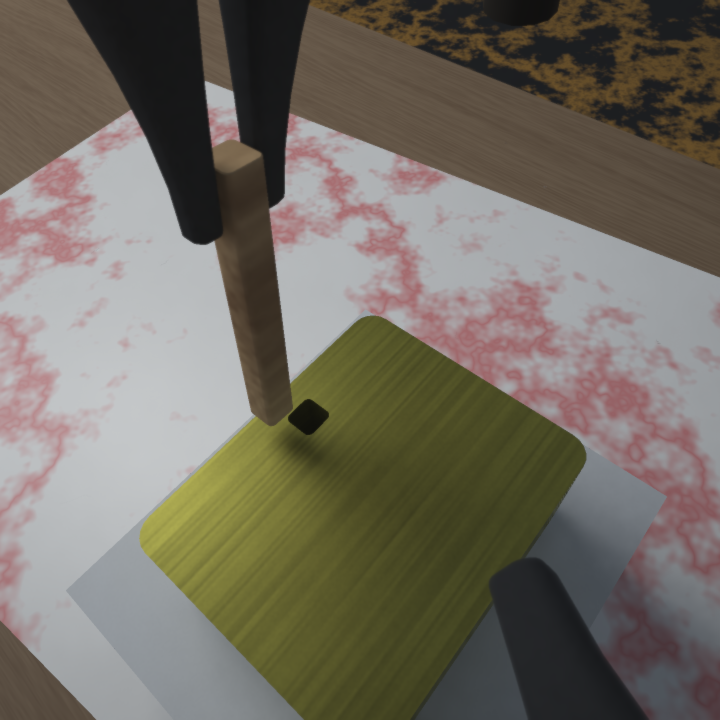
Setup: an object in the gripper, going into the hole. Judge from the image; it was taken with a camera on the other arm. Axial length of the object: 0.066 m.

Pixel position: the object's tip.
(272, 409)
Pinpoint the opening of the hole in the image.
(308, 416)
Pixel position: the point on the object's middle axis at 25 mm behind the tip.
(260, 338)
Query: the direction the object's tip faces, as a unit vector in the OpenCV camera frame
[-0.02, 0.65, 0.76]
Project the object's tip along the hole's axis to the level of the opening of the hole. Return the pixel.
(277, 424)
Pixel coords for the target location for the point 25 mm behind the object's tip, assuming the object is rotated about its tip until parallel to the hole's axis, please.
(251, 347)
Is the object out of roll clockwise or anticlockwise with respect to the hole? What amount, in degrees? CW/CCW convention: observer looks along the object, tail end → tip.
1° anticlockwise
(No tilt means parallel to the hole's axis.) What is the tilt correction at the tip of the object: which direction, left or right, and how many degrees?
Right, 5°
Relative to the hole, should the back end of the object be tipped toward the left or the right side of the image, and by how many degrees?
Toward the left side, 5 degrees
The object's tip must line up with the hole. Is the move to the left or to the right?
Right
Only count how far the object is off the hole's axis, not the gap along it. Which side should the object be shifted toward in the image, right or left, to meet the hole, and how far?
Right, 8.0 mm
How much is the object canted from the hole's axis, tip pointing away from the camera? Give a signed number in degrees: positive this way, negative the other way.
-4
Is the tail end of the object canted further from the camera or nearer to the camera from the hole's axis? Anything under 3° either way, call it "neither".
Further
